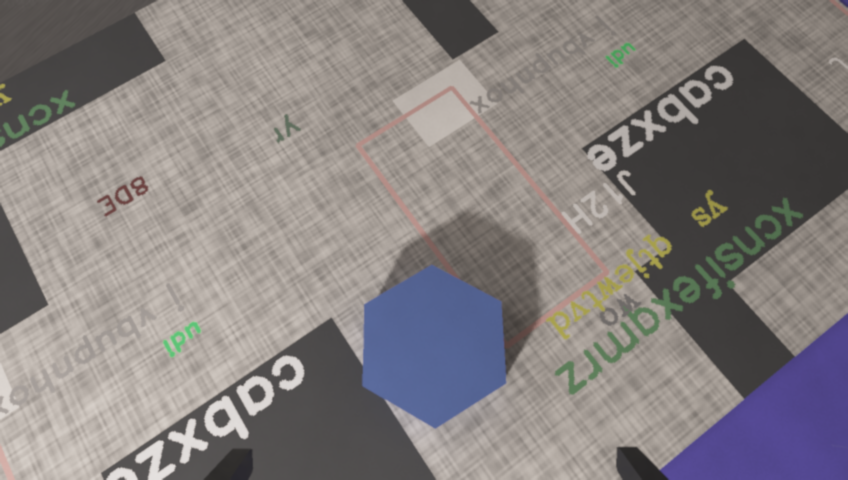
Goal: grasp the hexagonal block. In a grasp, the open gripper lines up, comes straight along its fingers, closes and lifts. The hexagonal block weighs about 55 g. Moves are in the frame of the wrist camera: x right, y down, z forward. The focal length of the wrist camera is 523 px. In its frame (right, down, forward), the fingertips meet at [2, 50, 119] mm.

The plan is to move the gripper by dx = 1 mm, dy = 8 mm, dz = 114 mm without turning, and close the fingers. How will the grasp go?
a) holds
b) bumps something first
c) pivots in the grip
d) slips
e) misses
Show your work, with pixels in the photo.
Open fingertips: [337, 370] and [523, 369]
Their height above the table: 7 mm
Way in: clear.
The fingers overlap it by 15 mm from their tips.
Width at the pads: 59 mm
Once gripped, the pads press on it head-on.
Weight: about 55 g
Center of mass: [433, 345]
The pads can hold that.
Answer: a
